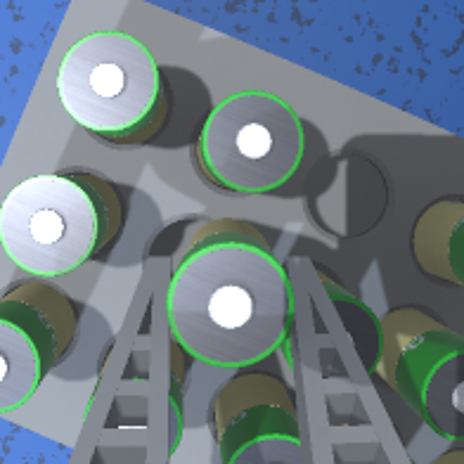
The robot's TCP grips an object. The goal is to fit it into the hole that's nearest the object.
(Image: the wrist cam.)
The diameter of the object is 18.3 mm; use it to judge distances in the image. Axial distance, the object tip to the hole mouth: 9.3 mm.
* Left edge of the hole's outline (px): x=147, y=261
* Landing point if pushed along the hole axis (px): x=225, y=255
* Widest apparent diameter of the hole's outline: 85 px
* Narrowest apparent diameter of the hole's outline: 84 px
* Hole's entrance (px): x=190, y=261
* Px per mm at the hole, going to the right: 4.4
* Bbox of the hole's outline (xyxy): [147, 219, 233, 304]

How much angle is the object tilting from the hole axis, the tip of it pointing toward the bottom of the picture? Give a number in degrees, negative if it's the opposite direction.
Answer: 0
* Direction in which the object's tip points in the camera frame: [0.05, 0.01, 1.00]
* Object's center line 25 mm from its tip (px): x=228, y=273
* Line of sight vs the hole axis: 6 deg
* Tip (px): x=227, y=259

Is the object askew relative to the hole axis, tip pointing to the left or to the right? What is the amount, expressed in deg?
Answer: 3 deg right

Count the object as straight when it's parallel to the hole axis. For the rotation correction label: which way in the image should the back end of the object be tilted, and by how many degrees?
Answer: Right, 3°
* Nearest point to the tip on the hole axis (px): x=190, y=266
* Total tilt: 3 deg
